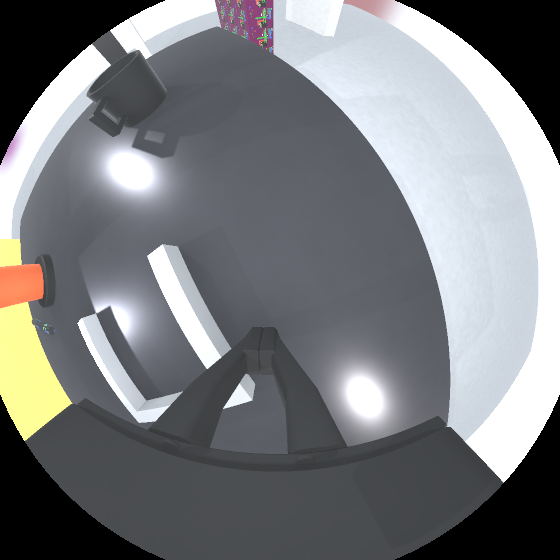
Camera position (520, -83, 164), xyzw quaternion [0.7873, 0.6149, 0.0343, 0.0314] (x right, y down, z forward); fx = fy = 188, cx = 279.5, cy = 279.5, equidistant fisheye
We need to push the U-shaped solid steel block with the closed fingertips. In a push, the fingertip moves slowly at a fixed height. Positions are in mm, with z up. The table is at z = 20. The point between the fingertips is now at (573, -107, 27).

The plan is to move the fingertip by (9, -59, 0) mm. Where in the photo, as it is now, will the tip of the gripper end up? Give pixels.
(200, 358)

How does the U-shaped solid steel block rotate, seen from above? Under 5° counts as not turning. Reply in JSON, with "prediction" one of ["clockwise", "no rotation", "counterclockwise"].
{"prediction": "no rotation"}
